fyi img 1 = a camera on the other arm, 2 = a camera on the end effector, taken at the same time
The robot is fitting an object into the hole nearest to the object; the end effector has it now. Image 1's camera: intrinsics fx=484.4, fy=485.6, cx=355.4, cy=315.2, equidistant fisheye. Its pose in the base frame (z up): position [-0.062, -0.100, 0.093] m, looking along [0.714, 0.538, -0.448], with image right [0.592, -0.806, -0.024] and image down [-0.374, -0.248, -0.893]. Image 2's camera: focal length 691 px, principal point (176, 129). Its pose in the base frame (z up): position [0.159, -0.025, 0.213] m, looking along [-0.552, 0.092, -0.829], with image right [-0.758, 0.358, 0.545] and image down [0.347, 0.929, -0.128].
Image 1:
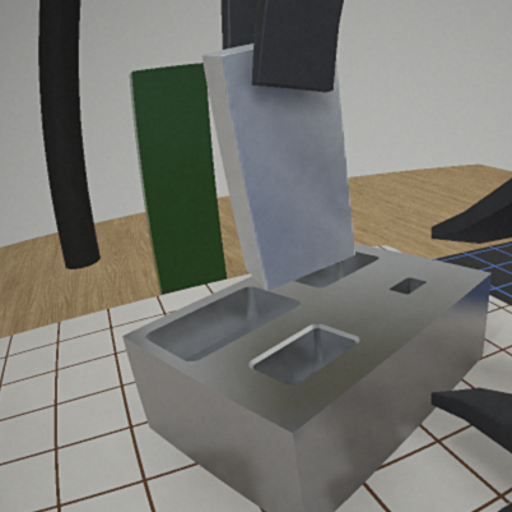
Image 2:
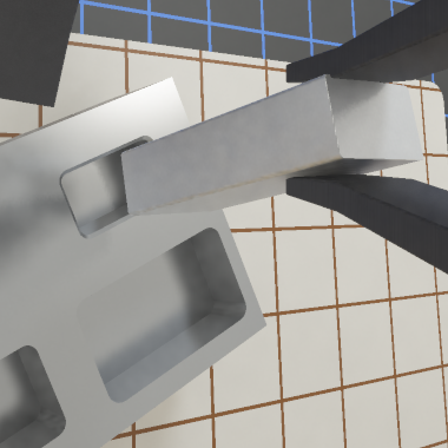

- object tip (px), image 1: (300, 261)
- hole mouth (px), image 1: (305, 351)
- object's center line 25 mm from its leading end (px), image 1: (289, 194)
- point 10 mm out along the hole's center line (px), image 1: (303, 327)
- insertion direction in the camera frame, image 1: [0.02, 0.89, 0.45]
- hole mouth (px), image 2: (118, 185)
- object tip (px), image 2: (169, 182)
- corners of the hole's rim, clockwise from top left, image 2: (60, 176), (149, 136), (171, 193), (85, 237)
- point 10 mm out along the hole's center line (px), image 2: (132, 183)
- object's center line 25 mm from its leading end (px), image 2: (227, 165)
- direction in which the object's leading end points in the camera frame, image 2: [-0.65, 0.25, 0.72]
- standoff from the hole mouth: 35 mm
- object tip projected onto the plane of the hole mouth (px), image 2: (115, 189)
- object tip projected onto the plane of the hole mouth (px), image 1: (307, 348)

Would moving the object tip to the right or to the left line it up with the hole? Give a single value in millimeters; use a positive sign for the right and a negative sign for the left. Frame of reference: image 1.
-1

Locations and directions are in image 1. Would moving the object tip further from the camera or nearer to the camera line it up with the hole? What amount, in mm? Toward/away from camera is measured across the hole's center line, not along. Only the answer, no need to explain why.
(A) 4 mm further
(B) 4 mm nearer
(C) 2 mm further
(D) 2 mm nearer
D

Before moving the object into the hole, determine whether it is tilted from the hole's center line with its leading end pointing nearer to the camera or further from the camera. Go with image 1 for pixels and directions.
further

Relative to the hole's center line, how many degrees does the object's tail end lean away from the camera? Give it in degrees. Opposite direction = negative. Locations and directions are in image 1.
-10

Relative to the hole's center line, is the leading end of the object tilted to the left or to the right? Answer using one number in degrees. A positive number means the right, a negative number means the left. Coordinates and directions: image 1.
5

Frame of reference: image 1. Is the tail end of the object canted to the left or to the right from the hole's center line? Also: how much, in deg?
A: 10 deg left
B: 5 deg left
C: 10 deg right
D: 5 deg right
B

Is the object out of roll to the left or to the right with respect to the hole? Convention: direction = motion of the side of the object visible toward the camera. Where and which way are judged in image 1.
left
